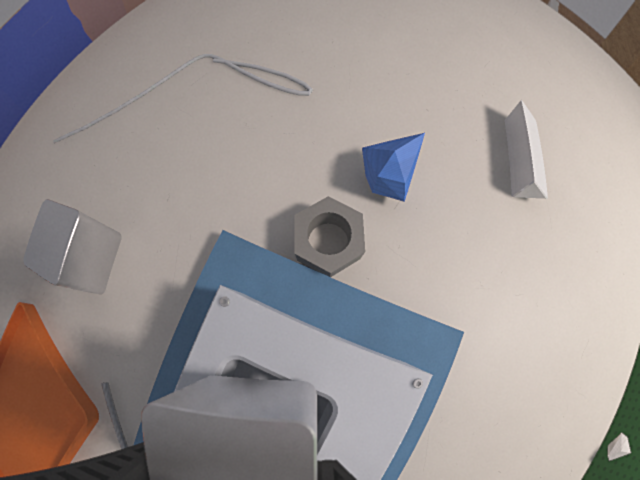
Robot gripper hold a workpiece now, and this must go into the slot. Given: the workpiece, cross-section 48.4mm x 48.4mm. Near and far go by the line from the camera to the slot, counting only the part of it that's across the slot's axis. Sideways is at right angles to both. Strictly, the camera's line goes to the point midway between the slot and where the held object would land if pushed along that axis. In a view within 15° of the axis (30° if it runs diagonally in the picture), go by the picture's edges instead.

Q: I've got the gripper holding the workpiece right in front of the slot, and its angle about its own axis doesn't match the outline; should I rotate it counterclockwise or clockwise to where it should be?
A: Rotate it 24° clockwise.
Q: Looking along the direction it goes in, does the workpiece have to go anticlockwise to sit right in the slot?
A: No
